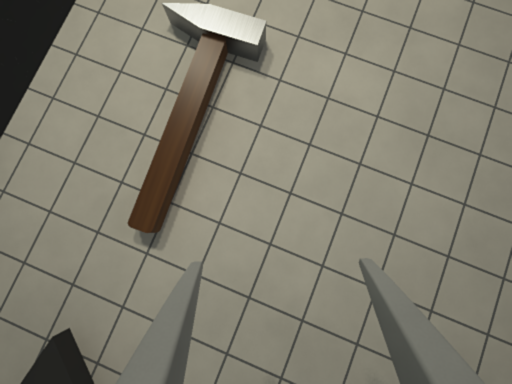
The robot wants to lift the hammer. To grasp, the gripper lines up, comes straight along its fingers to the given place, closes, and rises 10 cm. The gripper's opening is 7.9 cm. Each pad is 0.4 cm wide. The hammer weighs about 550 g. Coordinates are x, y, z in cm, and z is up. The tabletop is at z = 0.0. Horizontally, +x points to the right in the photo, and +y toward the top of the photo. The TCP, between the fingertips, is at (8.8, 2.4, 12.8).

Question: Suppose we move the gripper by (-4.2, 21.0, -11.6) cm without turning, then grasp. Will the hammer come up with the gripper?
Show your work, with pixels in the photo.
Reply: Open fingertips: (192, 42) and (267, 40)
Their height above the table: 1.1 cm
Way in: clear.
The fingers overlap it by 2.2 cm from their tips.
Width at the pads: 6.7 cm
Once gripped, the pads press on it about 25° from head-on.
Weight: about 550 g
Center of mass: (218, 41)
The pads can hold that.
Answer: Yes

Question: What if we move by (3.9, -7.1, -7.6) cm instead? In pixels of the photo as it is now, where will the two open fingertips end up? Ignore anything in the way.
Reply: (273, 346) and (378, 345)

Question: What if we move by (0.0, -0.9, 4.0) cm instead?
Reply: (177, 305) and (402, 302)
